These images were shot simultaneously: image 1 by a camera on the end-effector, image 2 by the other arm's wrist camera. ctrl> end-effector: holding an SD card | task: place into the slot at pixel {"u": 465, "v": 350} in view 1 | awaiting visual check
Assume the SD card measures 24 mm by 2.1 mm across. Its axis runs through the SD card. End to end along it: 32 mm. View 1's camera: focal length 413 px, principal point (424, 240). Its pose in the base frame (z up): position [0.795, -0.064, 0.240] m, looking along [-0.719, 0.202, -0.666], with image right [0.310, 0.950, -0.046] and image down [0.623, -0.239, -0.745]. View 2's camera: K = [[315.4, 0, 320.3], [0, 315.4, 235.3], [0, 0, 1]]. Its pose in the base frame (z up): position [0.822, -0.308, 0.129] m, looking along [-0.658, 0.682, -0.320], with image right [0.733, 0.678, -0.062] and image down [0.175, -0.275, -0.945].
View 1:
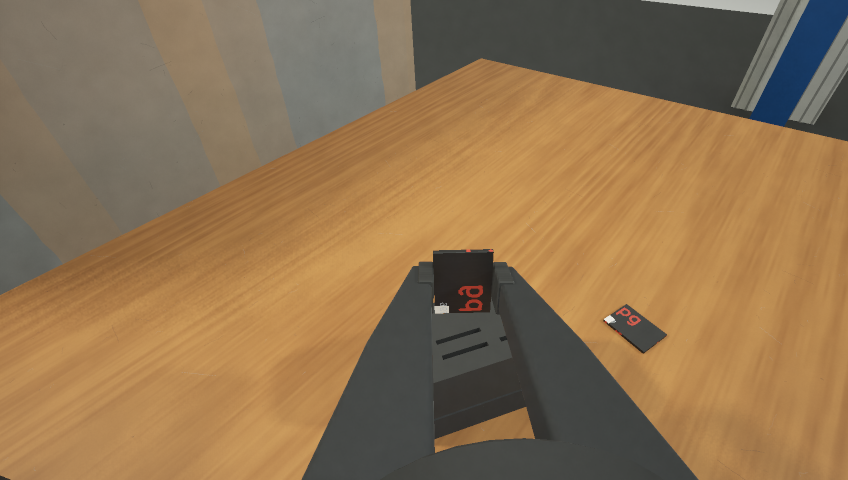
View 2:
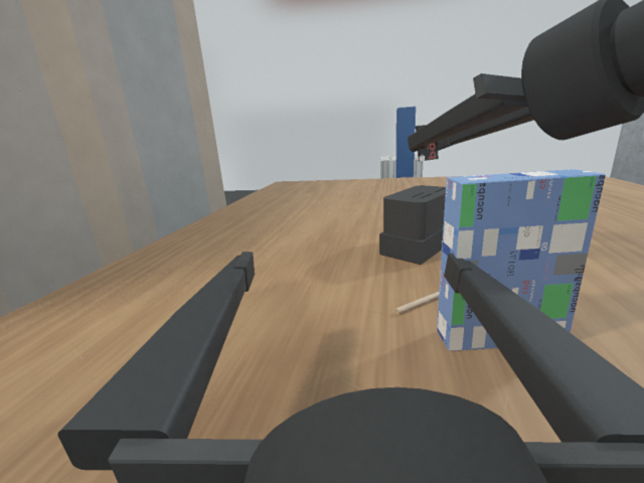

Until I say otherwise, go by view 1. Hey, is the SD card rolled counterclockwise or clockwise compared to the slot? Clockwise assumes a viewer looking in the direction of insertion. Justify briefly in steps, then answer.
Across its lower end, its midline runs from (434, 312) to (489, 311)
Matched to the slot, that would run from (436, 318) to (487, 305)
So it's rolled about 19° clockwise
Answer: clockwise
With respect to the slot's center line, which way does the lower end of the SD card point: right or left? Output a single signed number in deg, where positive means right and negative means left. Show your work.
Lower end at (462, 311)
30 mm back along its center line: (463, 255)
If it were straight, that would be at (463, 263)
The difference has a component of 0.7 px left
At about 2.55 px/mm, that's 0.7 / 2.55 = 0.3 mm
Its top leans asin(0.3 / 30) = 1° that way, so its lower end points right
Answer: 1
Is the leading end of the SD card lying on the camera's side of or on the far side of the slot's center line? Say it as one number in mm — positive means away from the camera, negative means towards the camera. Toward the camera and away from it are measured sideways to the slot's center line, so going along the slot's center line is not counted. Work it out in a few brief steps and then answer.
View 1: lower end at (462, 311), slot at (465, 350)
View 2: lower end at (428, 160), slot at (426, 195)
Let g be the gap along the axis, d the offset away from view 1's camera, and s the offset to the right in view 1
s ≈ -2.0 mm
In view 1 it looks 16.4 mm out along the axis: 0.55 g + 0.84 d + 0.01 s = 16.4
In view 2 it looks 32.9 mm out along the axis: 0.98 g + 0.16 d + 0.14 s = 32.9
Solving: g = 34.3 mm, d = -2.9 mm
Answer: -2.9
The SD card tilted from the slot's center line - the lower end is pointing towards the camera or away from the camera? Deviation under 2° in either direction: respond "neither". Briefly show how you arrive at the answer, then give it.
If it were straight, the SD card would be seen about 38° from end-on
It's seen about 48° from end-on
Its top leans 48 - 38 = 10° away from the camera, so its lower end points towards the camera
Answer: towards
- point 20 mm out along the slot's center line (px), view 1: (466, 326)
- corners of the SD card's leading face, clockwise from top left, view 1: (434, 310), (489, 309), (490, 312), (434, 313)
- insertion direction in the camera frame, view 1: [0.05, 0.74, 0.67]
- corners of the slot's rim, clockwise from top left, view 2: (419, 198), (430, 193), (433, 193), (422, 198)
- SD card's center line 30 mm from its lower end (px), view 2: (426, 127)
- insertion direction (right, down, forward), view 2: [0.06, 0.95, 0.32]
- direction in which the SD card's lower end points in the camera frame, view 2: [0.14, 0.98, 0.17]
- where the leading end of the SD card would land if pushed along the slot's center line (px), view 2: (426, 196)
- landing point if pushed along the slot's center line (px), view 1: (461, 355)
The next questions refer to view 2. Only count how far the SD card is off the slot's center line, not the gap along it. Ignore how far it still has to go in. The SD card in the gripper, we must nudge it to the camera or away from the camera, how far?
Away from the camera, 3.5 mm.
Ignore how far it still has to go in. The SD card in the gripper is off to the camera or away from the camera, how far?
To the camera, 3.5 mm.
